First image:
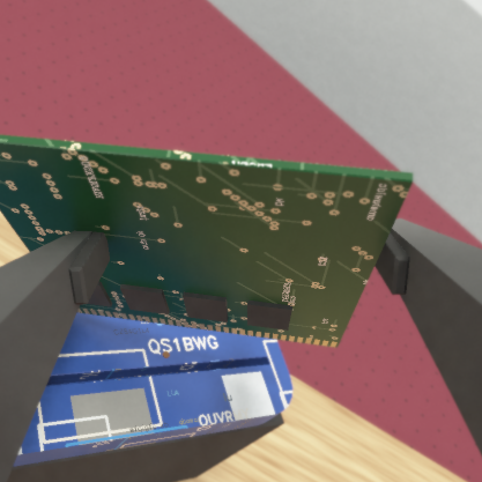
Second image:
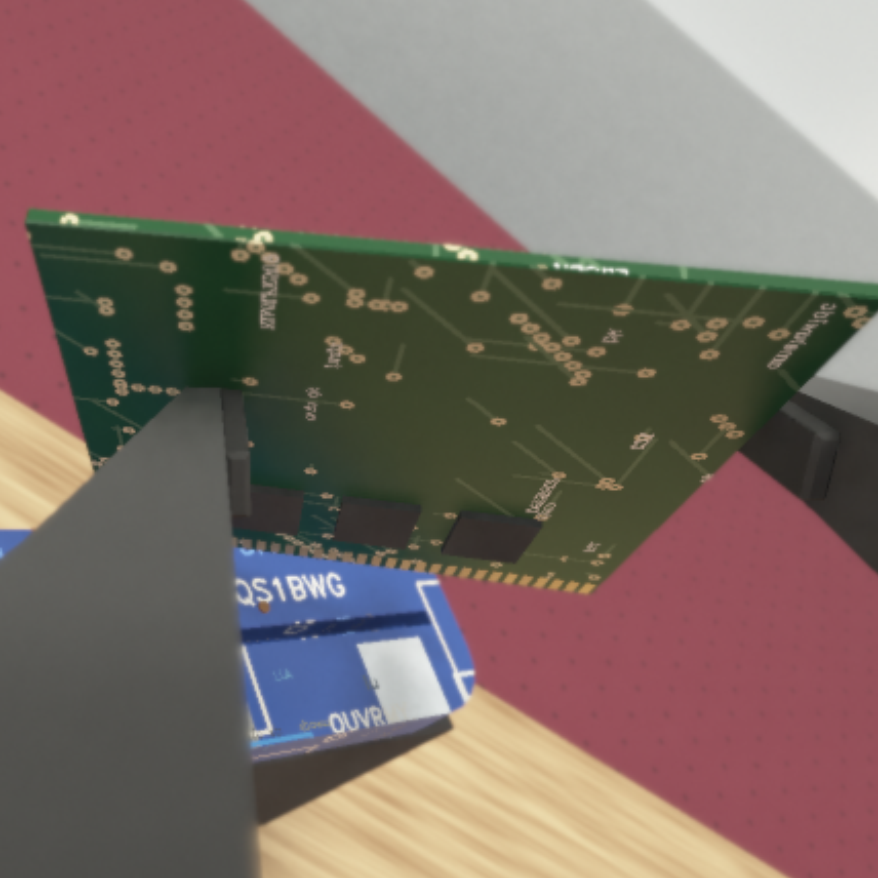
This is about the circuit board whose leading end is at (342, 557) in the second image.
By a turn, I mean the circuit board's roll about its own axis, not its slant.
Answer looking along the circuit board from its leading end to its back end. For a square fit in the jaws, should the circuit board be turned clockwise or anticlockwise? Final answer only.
Clockwise
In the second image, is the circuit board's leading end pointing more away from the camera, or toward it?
Away
